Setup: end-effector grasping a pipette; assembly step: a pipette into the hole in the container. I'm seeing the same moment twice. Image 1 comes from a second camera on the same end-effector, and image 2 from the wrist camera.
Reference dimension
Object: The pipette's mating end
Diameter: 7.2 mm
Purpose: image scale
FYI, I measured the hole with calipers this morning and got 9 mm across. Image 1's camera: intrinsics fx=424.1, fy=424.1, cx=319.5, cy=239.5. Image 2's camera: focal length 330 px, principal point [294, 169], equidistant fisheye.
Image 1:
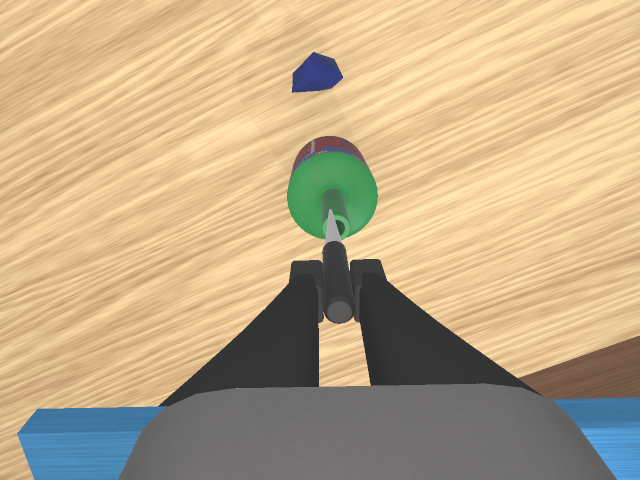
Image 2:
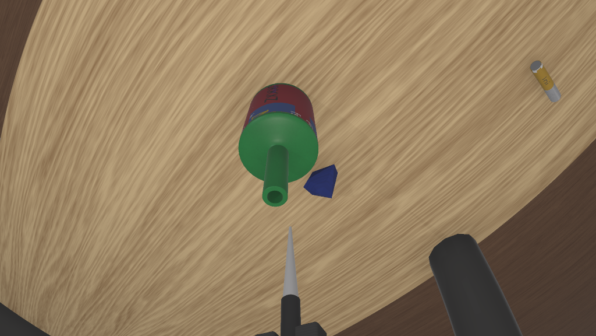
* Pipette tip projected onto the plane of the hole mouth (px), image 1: [329, 202]
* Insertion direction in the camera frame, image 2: [-0.01, -0.53, 0.85]

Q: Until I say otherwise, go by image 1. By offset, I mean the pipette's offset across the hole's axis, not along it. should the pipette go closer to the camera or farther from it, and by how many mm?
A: farther from the camera, 14.0 mm

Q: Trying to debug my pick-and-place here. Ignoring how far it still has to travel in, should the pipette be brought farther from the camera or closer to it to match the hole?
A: Farther

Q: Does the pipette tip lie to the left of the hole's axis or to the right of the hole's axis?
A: Left

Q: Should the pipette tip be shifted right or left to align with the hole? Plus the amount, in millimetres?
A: 1.8 mm right
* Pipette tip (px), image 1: [330, 210]
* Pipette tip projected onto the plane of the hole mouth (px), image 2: [290, 212]
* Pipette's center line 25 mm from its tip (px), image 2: [290, 261]
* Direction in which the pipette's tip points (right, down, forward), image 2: [-0.01, -0.54, 0.84]
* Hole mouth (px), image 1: [336, 228]
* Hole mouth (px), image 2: [274, 197]

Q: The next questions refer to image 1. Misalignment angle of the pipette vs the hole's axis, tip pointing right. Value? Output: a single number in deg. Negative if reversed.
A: 0
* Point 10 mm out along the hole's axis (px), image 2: [274, 208]
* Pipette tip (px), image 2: [290, 227]
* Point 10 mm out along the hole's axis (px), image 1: [337, 235]
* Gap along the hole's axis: 13.0 mm

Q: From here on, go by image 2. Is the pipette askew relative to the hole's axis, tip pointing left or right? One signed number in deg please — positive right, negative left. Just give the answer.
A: 0
